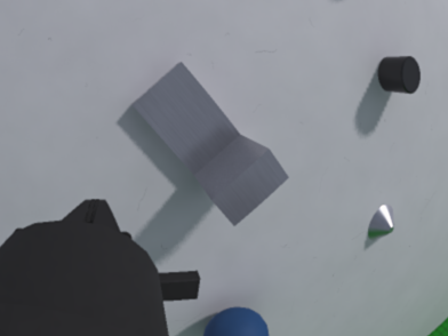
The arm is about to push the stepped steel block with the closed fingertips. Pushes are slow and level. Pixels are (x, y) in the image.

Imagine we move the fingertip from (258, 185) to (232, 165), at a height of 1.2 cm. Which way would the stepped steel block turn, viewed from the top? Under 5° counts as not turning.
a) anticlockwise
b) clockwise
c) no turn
c

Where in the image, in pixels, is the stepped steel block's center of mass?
(219, 155)

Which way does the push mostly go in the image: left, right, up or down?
left
